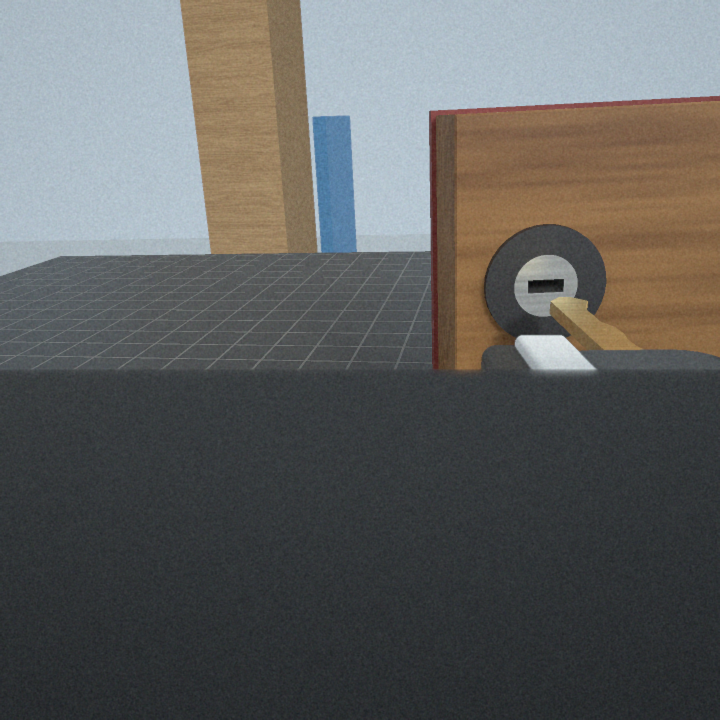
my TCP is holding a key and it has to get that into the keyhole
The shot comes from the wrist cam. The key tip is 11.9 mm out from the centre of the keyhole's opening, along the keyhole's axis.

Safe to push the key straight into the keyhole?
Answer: Not yet. Turn the key 3° counterclockwise, as seen from its back end. Then slide it straight in.
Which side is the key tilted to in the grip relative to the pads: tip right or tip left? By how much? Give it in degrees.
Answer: 1° left
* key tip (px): [563, 303]
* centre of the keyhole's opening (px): [545, 286]
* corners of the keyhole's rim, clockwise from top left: [528, 280], [564, 278], [563, 291], [527, 293]
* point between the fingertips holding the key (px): [645, 377]
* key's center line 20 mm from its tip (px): [601, 335]
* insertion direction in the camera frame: [0.00, -0.33, 0.94]
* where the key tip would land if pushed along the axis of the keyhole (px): [547, 288]
